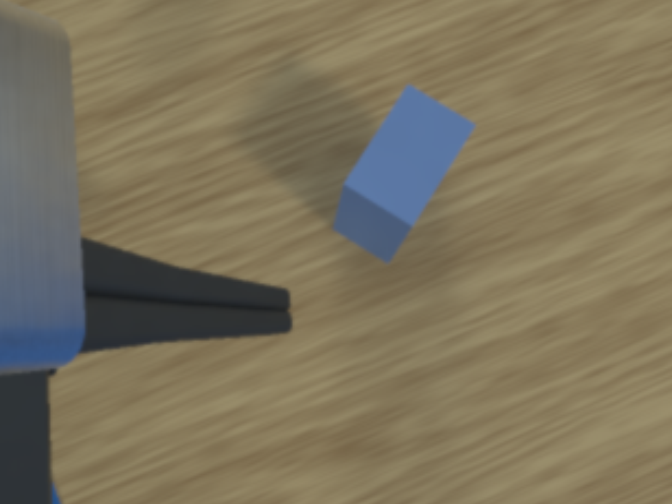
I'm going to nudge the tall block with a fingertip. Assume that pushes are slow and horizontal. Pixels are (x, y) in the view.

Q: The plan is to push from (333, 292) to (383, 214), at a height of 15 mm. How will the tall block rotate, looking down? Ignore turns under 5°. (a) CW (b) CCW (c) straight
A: c
